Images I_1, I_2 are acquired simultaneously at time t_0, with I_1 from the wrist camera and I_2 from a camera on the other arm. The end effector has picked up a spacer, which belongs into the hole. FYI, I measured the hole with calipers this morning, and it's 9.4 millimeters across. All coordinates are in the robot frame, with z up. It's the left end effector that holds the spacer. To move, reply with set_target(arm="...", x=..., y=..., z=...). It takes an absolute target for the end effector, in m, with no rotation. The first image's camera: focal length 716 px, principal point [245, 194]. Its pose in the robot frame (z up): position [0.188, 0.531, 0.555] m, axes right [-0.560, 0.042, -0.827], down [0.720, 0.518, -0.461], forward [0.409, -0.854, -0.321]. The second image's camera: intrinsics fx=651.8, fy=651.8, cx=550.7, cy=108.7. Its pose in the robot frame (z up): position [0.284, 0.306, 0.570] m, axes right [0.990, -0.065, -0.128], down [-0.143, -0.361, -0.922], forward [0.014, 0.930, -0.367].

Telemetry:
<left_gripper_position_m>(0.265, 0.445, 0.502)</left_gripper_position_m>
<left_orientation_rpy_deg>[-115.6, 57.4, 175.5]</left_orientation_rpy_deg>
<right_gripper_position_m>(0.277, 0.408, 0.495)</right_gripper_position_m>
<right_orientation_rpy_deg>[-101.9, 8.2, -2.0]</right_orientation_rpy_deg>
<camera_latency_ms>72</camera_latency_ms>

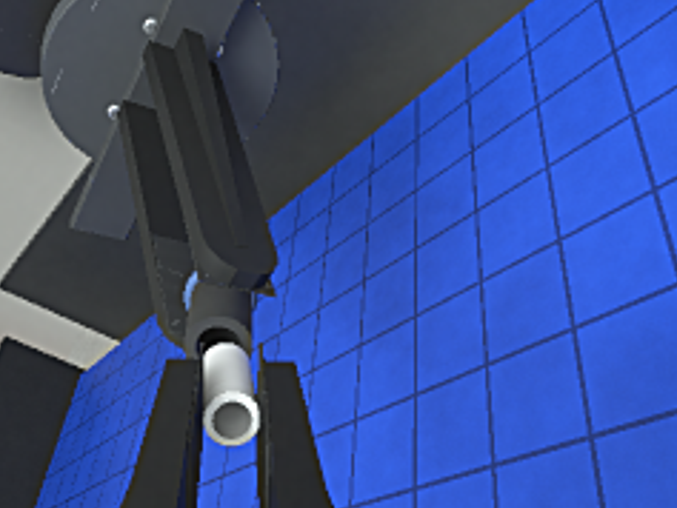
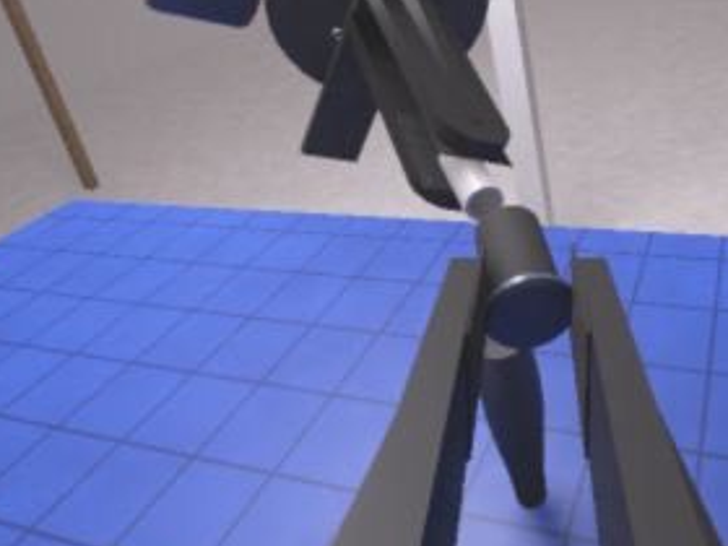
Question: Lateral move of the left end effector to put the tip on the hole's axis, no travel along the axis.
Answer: set_target(arm="left", x=0.268, y=0.445, z=0.502)
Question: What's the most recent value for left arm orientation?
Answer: [-115.6, 57.4, 175.5]
